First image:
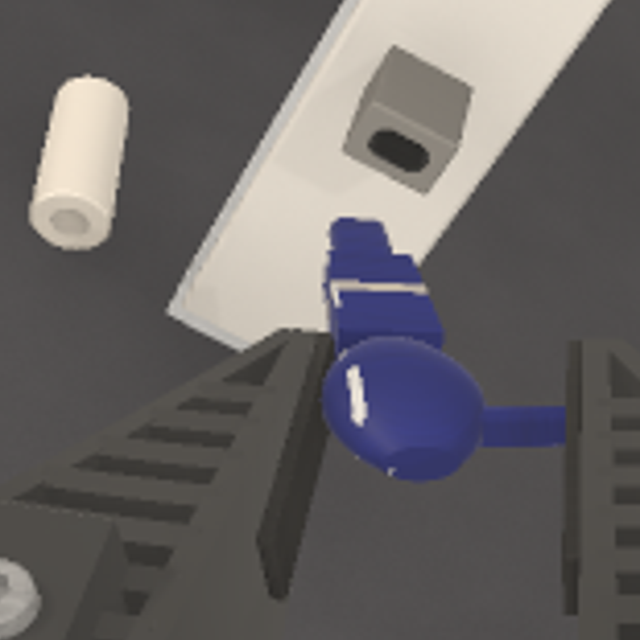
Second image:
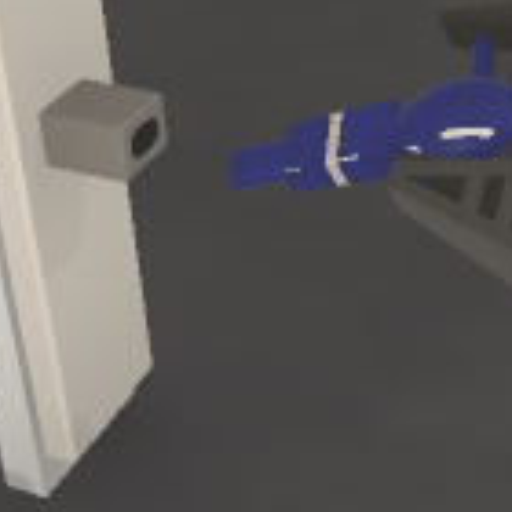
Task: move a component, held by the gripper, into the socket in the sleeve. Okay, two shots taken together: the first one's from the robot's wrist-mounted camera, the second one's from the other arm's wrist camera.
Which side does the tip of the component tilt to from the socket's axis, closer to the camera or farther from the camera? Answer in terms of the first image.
farther
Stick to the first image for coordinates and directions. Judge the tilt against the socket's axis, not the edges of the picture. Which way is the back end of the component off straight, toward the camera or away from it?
Toward the camera, by 15°.
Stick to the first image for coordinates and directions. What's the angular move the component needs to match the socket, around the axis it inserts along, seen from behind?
20 degrees clockwise
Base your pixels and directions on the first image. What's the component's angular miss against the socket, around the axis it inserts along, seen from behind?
20 degrees counterclockwise
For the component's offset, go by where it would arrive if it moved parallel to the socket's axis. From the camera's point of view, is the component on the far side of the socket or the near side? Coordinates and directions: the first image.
The far side
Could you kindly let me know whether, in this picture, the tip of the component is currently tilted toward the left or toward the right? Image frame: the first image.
The tip is tilted toward the left.
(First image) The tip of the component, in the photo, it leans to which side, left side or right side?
left
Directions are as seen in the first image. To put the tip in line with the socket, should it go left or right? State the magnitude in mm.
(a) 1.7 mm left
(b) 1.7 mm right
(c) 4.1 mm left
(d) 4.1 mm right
b
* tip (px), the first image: x=356, y=231
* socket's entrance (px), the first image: x=399, y=151
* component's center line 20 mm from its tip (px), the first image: x=385, y=338
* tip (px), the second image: x=235, y=170
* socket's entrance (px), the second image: x=145, y=137
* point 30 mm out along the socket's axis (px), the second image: x=352, y=178
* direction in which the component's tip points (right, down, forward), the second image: [-0.92, 0.19, 0.35]
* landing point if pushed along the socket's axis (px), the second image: x=140, y=151
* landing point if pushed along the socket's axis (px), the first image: x=382, y=152
